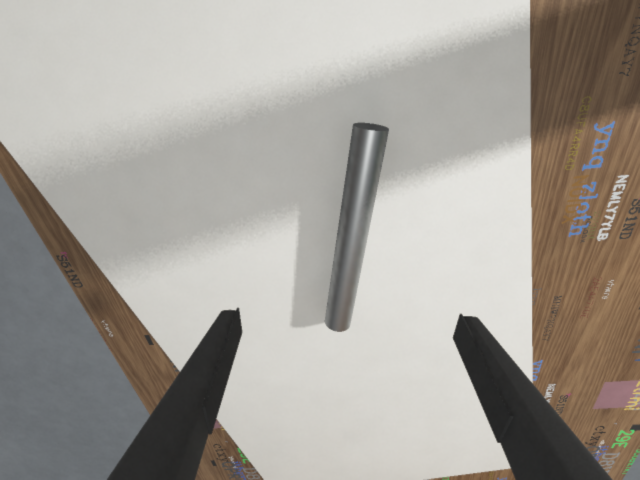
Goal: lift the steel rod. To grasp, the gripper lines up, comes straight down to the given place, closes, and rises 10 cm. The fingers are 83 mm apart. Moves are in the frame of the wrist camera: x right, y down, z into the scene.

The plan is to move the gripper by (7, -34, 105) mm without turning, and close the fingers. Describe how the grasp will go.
It's held firmly, and lifts cleanly.

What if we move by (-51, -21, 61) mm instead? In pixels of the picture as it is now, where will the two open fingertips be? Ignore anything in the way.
(176, 257) and (322, 261)

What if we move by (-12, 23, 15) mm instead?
(221, 364) and (413, 369)

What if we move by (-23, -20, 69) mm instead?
(229, 259) and (368, 262)
